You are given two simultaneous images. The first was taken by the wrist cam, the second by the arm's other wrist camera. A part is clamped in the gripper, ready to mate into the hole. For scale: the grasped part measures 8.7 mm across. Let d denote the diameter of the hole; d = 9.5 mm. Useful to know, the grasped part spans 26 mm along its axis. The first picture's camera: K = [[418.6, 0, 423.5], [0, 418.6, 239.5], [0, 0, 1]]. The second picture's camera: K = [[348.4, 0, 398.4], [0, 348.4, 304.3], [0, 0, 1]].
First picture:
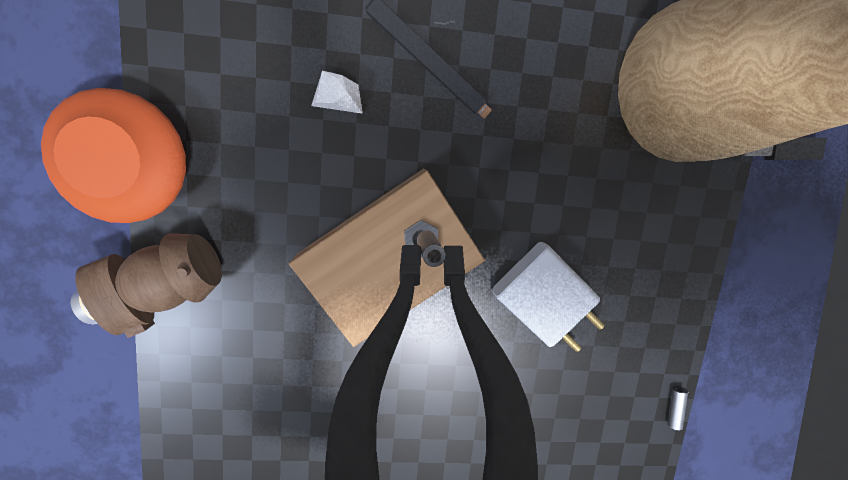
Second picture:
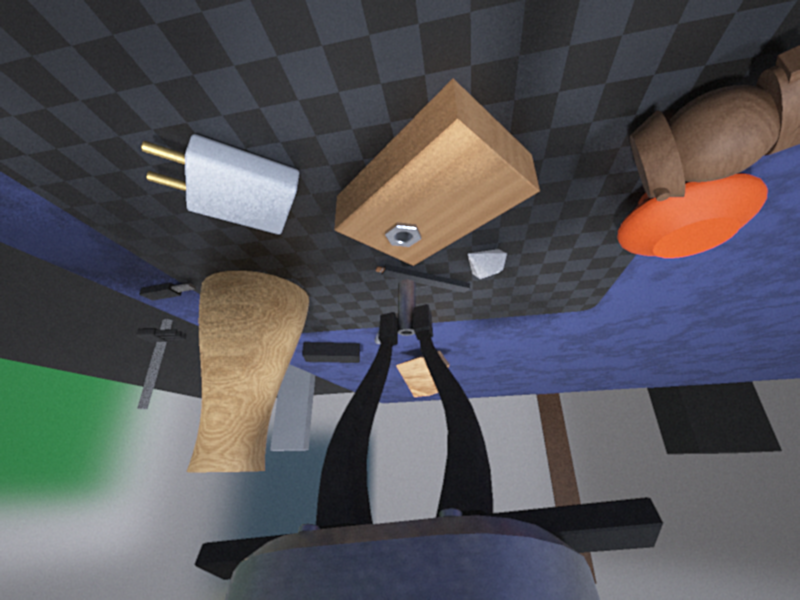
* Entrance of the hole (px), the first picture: (421, 239)
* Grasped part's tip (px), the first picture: (426, 240)
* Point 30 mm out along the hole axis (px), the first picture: (427, 254)
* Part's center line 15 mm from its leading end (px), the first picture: (430, 248)
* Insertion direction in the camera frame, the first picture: [-0.09, -0.21, 0.97]
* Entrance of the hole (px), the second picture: (403, 237)
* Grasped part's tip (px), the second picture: (406, 283)
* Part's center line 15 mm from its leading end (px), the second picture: (406, 310)
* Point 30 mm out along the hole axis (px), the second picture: (404, 288)
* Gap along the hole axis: 25 mm
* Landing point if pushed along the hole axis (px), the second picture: (406, 242)
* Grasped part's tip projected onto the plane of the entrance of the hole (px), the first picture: (421, 229)
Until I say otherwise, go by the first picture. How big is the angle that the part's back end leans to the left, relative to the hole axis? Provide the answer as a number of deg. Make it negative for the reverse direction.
-1.0
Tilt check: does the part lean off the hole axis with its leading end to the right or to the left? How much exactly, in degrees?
1.0° left
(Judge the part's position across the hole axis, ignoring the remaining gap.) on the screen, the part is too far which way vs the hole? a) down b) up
b
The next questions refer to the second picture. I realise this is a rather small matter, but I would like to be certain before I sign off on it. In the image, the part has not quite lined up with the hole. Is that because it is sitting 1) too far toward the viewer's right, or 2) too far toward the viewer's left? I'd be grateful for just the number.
1
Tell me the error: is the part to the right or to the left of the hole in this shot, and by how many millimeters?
To the right, 1 millimeter
